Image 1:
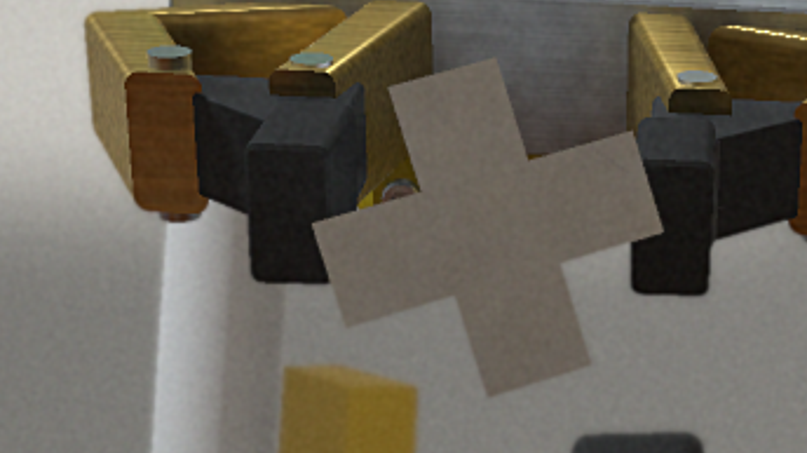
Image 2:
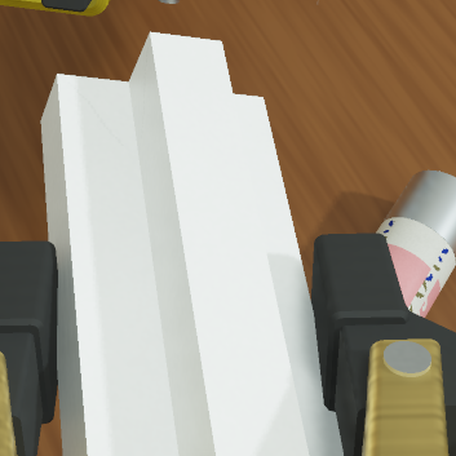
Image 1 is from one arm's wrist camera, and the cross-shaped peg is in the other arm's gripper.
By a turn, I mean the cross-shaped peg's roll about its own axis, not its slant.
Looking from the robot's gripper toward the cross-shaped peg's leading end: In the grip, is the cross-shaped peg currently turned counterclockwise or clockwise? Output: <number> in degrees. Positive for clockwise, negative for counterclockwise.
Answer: 19.1
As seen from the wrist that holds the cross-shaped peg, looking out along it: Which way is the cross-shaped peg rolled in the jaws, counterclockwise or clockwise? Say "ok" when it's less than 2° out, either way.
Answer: clockwise
